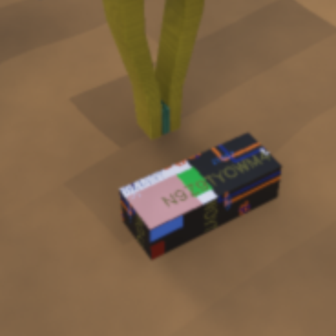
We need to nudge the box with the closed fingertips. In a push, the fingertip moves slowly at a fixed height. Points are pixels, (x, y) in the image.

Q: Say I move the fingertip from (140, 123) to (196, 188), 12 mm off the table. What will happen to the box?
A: It slides along with almost no turn.
